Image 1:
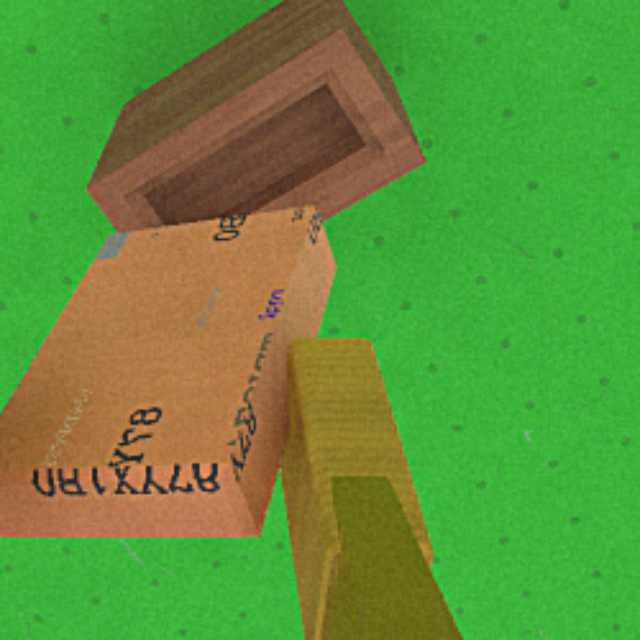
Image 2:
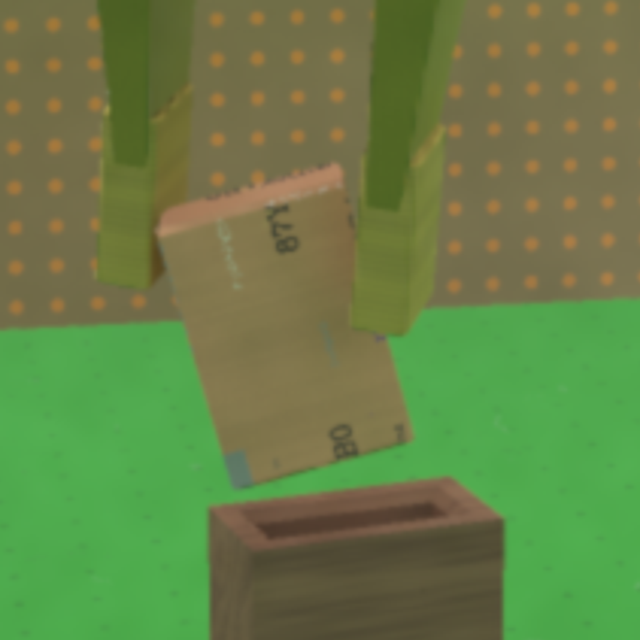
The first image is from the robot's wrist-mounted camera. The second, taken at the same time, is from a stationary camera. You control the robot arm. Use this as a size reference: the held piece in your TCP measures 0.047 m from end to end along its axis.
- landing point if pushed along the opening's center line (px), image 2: (322, 522)

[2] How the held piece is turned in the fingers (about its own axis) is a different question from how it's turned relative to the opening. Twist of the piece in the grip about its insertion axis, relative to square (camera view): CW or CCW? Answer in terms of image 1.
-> CCW

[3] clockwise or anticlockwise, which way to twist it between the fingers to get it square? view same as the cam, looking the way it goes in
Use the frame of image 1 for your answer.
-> clockwise

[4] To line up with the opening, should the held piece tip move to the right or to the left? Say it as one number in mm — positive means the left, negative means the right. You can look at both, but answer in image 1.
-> -3.7

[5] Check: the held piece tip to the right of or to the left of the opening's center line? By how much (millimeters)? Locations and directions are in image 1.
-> 3.7 mm left
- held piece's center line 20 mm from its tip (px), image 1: (179, 338)
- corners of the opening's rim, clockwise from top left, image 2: (253, 512), (431, 490), (457, 511), (275, 534)
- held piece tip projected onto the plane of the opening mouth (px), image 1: (224, 214)
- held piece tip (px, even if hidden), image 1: (221, 246)
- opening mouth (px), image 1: (252, 175)
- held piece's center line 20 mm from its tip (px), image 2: (291, 347)

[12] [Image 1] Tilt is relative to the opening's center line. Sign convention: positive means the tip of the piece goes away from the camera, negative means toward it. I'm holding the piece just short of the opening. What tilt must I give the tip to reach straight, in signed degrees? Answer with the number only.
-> 12

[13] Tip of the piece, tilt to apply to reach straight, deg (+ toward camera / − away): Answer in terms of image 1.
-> -12°
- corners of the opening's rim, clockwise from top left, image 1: (141, 200), (327, 86), (368, 150), (183, 258)

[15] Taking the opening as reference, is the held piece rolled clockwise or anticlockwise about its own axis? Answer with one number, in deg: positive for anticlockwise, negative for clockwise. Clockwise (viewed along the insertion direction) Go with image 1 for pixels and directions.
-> -16
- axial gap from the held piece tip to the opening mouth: 11.3 mm
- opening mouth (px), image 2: (355, 512)
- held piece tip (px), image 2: (322, 456)

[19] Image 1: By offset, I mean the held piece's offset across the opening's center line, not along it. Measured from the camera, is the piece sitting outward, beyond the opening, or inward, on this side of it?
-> Outward
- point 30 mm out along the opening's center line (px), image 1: (249, 264)
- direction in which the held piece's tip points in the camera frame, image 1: [0.30, -0.52, 0.80]
